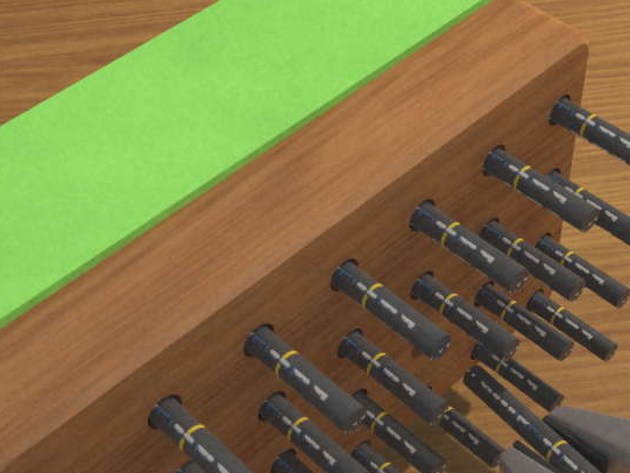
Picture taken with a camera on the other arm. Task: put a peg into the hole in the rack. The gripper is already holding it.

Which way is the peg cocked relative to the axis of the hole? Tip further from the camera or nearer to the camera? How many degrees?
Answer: 16 degrees further
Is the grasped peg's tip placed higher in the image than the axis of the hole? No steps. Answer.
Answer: Yes
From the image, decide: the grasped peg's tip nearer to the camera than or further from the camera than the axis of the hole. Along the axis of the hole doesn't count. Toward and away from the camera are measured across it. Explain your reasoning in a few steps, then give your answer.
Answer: Tip at [473, 375], hole at [422, 345]
Gap along the axis ≈ 18.3 mm
Pushed straight in, it lands at [421, 336]
Its miss has a component of 6.3 px nearer to the camera
Scale that way ≈ 1.56 px/mm
Offset = 6.3 / 1.56 = 4.0 mm
Final answer: Nearer
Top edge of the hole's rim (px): [431, 333]
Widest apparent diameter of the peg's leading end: 25 px
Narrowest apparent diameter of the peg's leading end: 15 px
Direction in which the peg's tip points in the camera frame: [-0.53, -0.51, 0.68]
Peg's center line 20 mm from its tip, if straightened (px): [533, 421]
